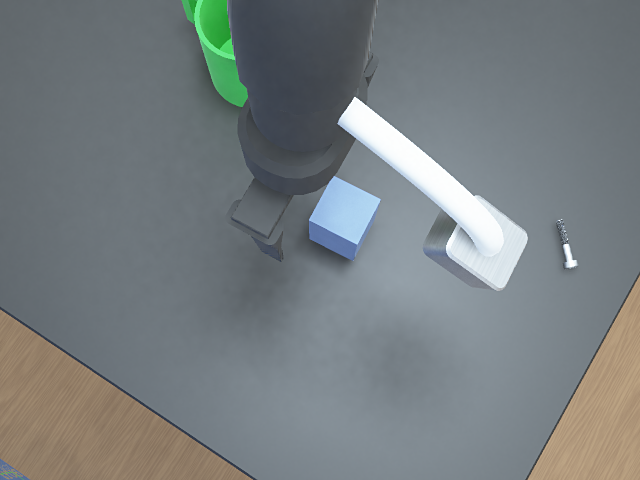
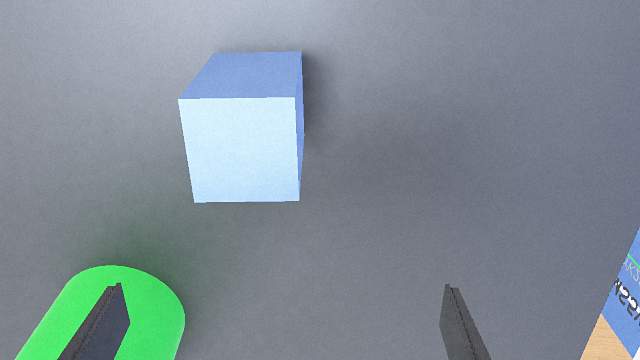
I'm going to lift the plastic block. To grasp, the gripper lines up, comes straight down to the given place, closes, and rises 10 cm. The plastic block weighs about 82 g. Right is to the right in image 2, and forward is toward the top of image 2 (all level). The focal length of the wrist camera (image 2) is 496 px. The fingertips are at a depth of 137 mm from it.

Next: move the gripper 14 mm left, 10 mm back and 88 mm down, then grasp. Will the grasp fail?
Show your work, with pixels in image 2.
Open fingertips: [167, 182] and [364, 183]
Their height above the table: 23 mm
Way in: clear.
Between the pads: nothing. They close 5 mm to the side of it.
Answer: Yes
